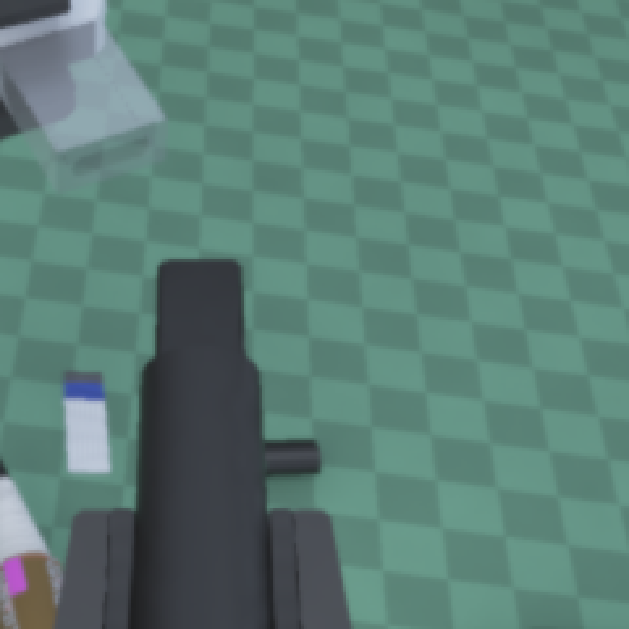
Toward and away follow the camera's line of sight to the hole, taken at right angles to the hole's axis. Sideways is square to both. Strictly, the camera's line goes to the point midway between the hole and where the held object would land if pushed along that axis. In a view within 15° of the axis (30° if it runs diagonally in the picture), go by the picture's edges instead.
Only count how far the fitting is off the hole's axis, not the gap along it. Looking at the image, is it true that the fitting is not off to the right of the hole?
No
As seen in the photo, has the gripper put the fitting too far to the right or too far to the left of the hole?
It has put it too far to the right.
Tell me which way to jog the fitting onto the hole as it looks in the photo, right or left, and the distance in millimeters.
Left, 1.3 millimeters
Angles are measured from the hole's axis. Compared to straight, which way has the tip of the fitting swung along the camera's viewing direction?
Away from the camera
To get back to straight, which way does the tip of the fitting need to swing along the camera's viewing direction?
Toward the camera
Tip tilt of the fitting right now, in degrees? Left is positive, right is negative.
-20°
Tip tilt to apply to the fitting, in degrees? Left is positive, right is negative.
+20°
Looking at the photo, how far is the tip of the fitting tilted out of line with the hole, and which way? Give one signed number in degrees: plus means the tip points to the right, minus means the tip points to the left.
20°
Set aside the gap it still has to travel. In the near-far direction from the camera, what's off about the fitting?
It's too far from the camera.
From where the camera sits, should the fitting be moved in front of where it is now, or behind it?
in front
